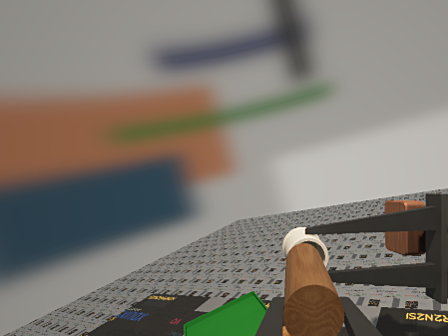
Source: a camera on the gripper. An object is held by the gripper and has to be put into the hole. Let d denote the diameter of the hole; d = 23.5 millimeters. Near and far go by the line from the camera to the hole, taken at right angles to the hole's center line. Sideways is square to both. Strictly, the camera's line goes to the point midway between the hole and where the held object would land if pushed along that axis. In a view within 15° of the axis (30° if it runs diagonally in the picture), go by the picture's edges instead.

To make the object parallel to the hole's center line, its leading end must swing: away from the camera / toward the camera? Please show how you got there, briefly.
If it were straight, the object would be seen about 18° from end-on
It's seen about 16° from end-on
Its rear end leans 18 - 16 = 2° toward the camera, so its leading end points away from the camera
Answer: toward

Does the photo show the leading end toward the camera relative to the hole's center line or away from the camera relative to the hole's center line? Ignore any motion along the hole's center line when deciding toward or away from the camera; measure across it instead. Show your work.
Leading end at [303, 260], hole at [308, 258]
Gap along the axis ≈ 7.9 mm
Pushed straight in, it lands at [301, 257]
Its miss has a component of 3.9 px toward the camera
Scale that way ≈ 1.46 px/mm
Offset = 3.9 / 1.46 = 2.7 mm
Answer: toward

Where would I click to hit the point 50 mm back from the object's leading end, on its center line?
[309, 293]

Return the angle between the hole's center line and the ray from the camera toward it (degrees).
18°

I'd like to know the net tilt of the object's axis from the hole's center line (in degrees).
5°
